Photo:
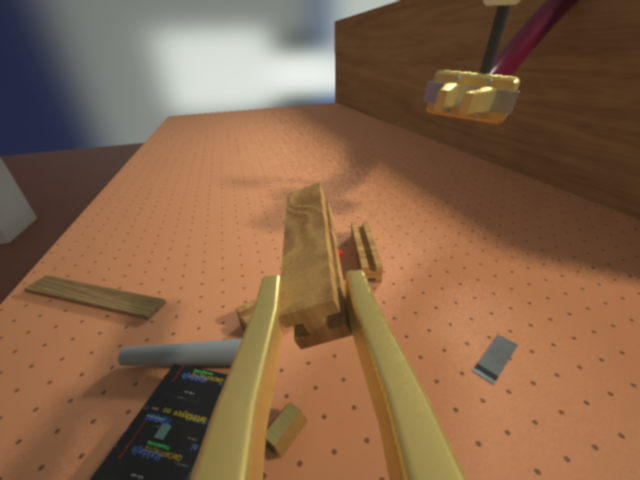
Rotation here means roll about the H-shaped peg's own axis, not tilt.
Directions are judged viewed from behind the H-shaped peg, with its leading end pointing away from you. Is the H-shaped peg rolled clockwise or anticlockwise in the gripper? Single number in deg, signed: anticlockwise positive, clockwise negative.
19
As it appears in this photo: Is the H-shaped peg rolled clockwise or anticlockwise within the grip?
Anticlockwise
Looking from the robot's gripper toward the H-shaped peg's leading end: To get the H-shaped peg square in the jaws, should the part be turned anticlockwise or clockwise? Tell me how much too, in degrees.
19° clockwise
